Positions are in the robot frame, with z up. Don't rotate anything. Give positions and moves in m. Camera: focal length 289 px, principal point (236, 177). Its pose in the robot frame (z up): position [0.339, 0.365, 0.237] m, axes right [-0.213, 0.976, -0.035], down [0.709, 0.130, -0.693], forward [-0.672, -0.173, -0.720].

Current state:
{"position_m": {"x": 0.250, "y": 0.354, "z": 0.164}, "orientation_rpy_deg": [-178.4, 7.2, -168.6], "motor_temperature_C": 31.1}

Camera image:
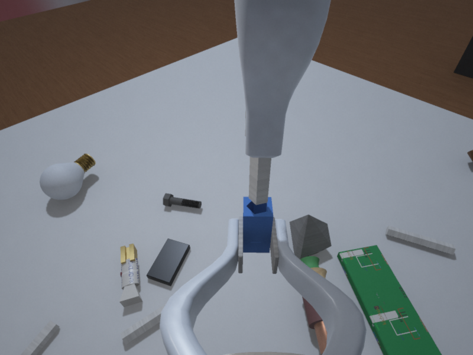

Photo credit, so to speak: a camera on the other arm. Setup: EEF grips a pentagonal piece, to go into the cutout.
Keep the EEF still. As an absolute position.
{"x": 0.250, "y": 0.354, "z": 0.164}

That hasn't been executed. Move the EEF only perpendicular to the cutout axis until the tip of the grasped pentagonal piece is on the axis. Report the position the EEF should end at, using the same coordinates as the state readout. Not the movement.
{"x": 0.250, "y": 0.354, "z": 0.164}
